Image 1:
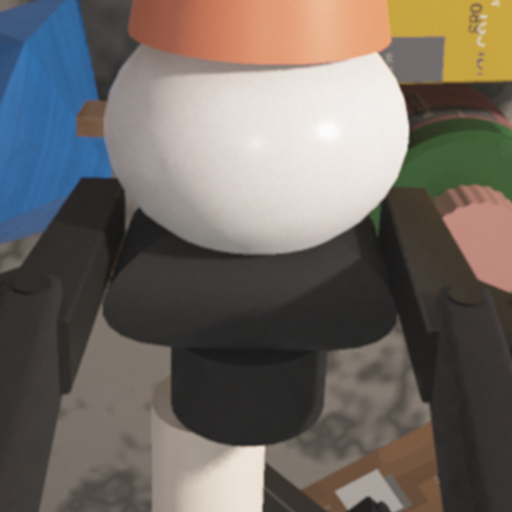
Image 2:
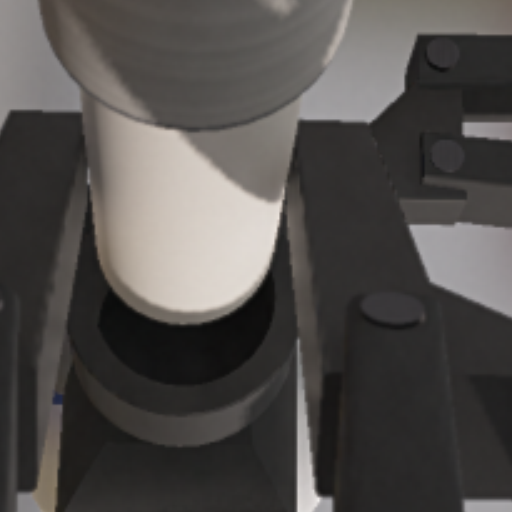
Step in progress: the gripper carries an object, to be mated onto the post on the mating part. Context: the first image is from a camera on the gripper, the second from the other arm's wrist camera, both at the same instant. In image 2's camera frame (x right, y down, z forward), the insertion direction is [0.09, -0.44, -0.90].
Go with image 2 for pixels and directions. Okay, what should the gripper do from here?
Shift the object 7 mm further from the camera. Then slide it straight on.
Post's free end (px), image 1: (209, 397)
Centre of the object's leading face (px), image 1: (247, 398)
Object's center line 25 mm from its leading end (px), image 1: (252, 268)
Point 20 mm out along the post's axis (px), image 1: (211, 294)
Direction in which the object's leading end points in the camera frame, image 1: [-0.04, 0.94, 0.33]
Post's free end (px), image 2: (185, 238)
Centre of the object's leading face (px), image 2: (184, 295)
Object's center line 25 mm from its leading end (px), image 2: (182, 355)
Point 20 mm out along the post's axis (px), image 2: (183, 292)
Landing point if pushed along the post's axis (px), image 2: (184, 295)
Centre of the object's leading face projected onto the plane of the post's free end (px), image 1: (247, 399)
